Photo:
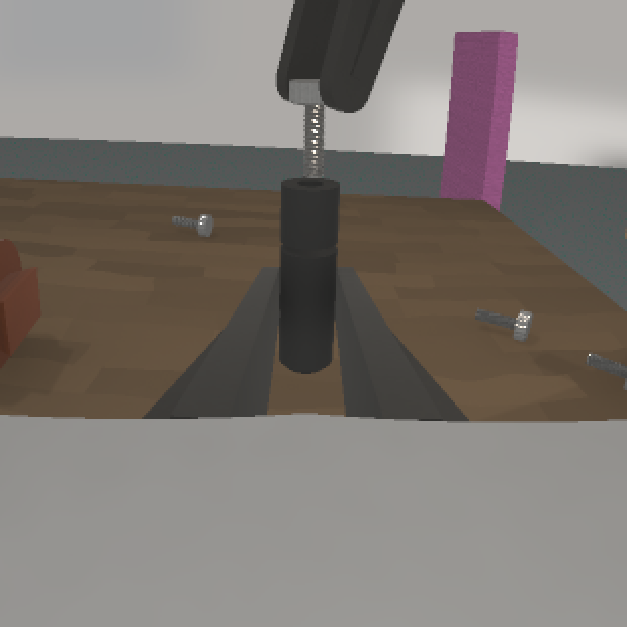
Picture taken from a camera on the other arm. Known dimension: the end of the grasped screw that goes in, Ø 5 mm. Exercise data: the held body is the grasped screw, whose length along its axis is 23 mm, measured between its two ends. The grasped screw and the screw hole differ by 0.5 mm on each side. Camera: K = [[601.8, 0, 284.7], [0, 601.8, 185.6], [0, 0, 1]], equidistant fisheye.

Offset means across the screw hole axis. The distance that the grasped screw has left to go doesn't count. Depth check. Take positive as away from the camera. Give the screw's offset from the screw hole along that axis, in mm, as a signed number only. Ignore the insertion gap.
+7.6

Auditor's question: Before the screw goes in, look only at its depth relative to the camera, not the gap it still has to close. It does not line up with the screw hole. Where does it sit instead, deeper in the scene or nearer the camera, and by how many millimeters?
Deeper in the scene, 7.6 mm

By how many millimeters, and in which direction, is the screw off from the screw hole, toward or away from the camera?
7.6 mm away from the camera
